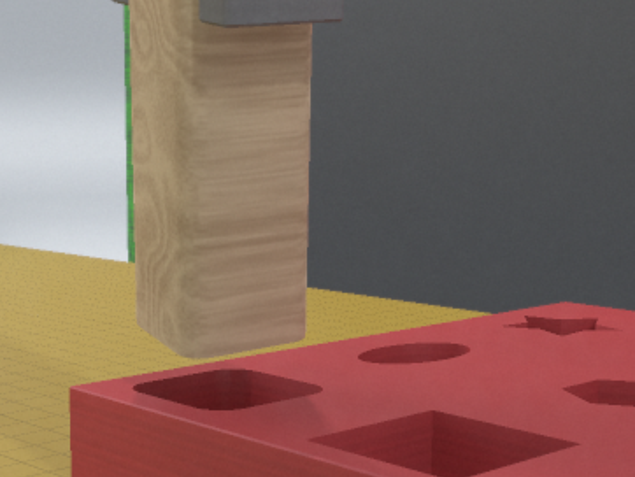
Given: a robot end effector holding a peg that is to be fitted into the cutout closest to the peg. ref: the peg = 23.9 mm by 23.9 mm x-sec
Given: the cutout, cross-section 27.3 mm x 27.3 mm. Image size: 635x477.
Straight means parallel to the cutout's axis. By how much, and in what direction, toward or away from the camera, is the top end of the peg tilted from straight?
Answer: 10° toward the camera
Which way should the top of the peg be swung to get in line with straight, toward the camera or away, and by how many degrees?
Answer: Away from the camera, 10°
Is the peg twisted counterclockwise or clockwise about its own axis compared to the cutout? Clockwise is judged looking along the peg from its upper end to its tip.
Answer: clockwise
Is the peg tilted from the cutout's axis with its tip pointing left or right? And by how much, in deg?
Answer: 0°
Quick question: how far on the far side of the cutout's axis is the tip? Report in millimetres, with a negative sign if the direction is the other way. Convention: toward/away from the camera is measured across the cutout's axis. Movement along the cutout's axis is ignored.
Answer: -2
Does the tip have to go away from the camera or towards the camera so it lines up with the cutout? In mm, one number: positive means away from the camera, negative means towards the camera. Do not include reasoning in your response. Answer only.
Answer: 2
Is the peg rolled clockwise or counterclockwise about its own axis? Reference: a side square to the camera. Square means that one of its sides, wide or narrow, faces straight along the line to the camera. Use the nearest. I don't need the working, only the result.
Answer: counterclockwise
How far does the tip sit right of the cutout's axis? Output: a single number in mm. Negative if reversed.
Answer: -1
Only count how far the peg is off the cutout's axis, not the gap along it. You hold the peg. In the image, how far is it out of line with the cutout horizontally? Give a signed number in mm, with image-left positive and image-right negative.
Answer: +1 mm
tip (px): (219, 328)
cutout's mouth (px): (227, 388)
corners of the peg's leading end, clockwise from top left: (128, 318), (247, 299), (314, 338), (188, 362)
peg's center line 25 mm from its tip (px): (219, 187)
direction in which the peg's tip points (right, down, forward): [-0.01, 0.95, 0.31]
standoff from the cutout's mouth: 11 mm
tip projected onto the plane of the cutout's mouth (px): (220, 391)
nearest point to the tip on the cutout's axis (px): (227, 326)
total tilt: 10°
